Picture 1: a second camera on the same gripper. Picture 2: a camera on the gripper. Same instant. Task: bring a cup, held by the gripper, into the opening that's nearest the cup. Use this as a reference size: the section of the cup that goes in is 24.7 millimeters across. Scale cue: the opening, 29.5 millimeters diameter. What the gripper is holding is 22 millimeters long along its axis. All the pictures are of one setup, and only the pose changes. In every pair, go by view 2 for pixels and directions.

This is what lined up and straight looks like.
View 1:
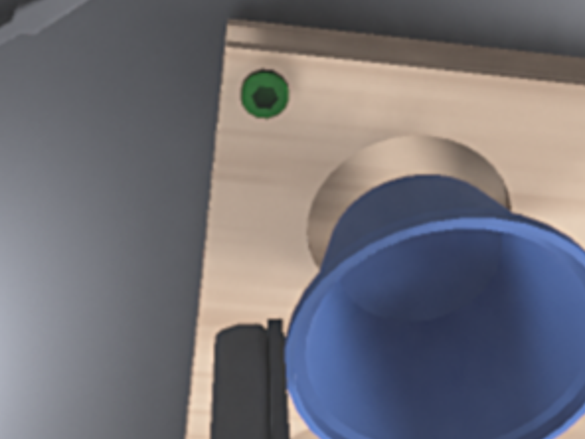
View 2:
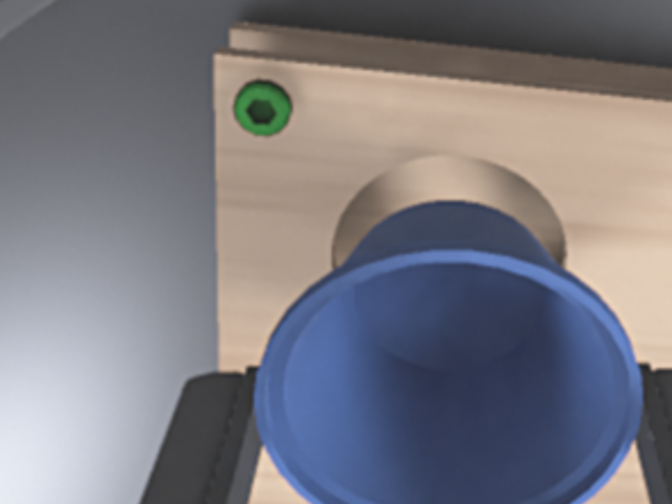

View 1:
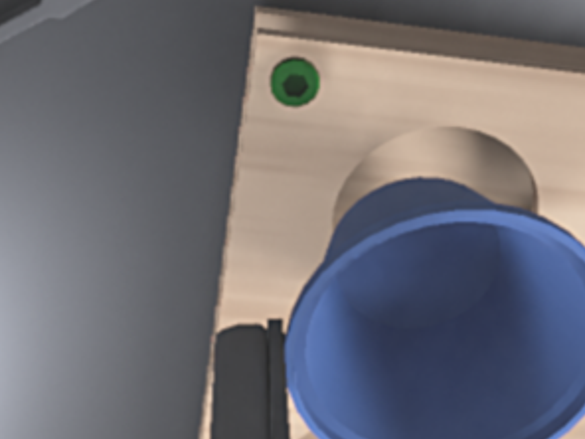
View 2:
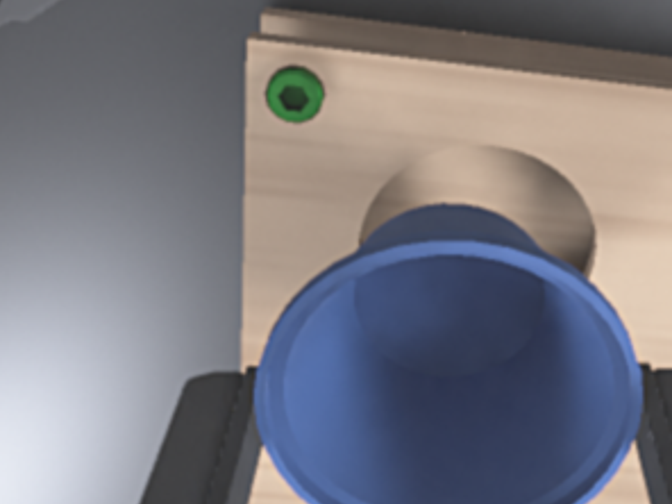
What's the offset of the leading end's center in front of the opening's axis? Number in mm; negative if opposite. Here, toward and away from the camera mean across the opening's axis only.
-2
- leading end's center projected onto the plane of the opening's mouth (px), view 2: (449, 268)
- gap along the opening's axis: 6 mm

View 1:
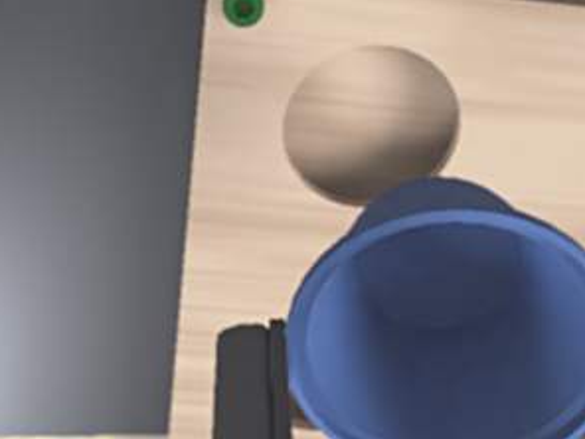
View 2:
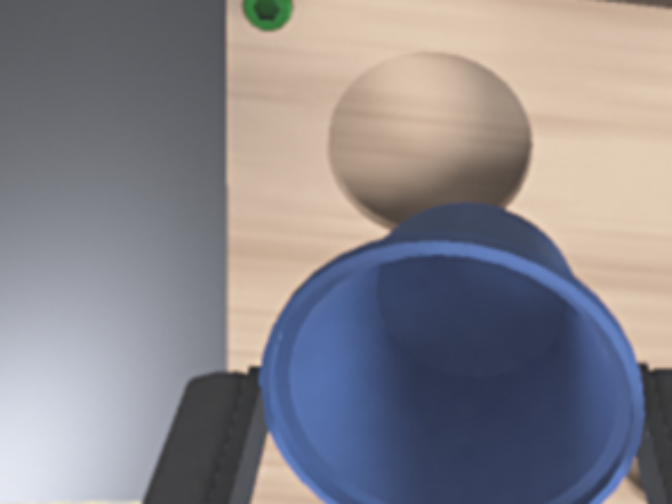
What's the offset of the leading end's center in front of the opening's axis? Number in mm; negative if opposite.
-6
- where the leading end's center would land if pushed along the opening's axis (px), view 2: (467, 187)
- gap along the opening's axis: 28 mm

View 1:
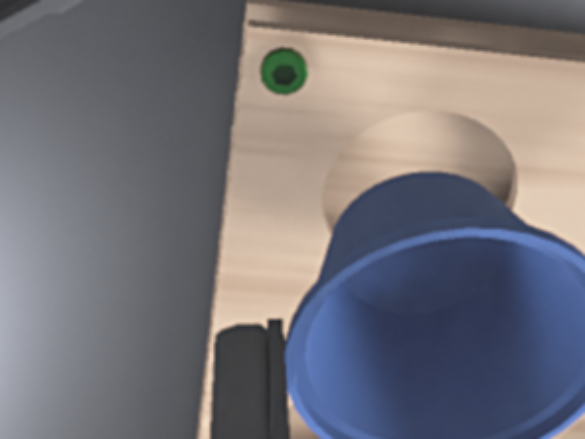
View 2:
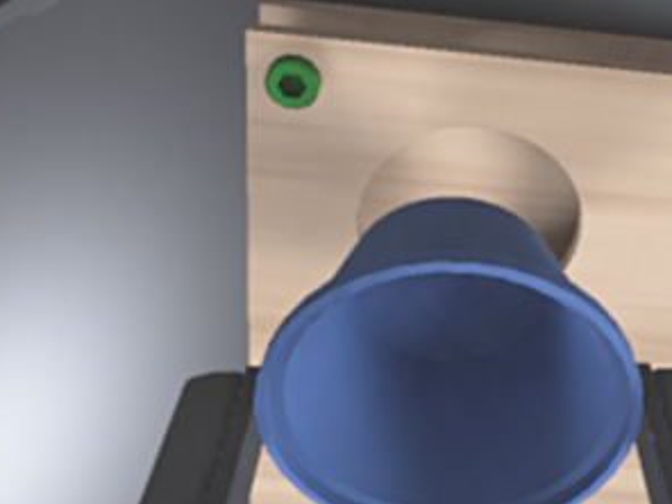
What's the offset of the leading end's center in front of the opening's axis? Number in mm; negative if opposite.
1
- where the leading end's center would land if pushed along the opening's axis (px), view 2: (450, 223)
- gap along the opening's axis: 13 mm

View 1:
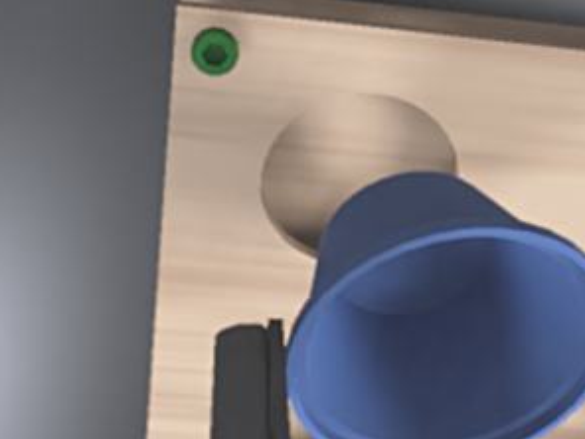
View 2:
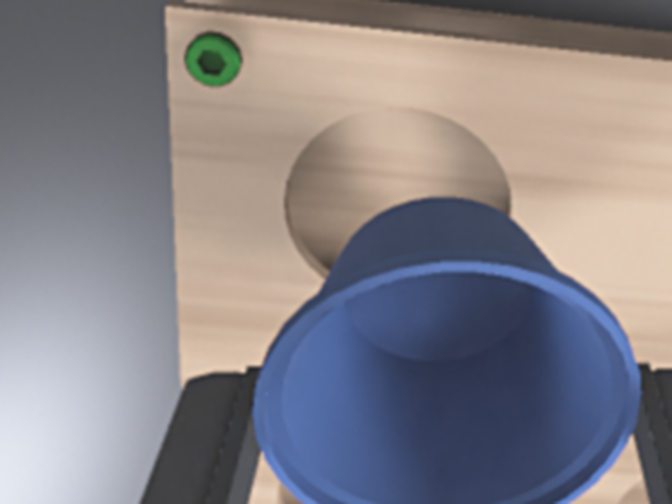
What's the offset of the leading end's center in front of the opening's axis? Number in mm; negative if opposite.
-2
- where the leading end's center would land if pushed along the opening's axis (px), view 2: (440, 227)
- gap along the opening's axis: 13 mm

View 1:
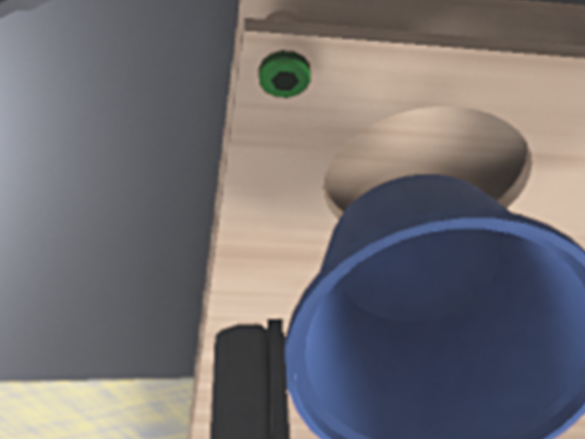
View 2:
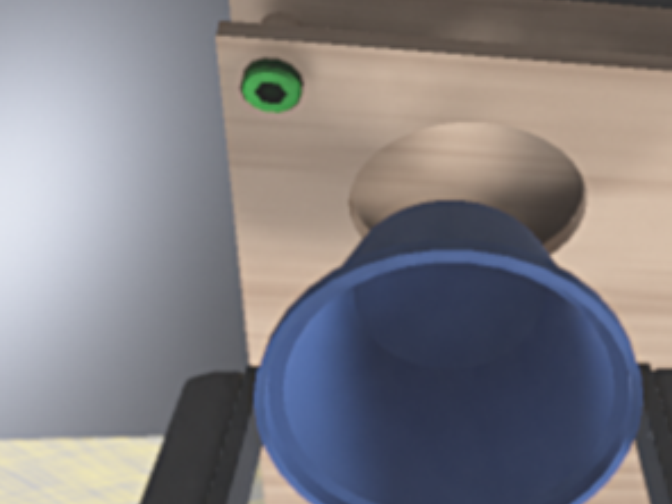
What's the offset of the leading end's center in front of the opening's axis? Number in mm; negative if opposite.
-3
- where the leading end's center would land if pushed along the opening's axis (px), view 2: (448, 224)
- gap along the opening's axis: 10 mm
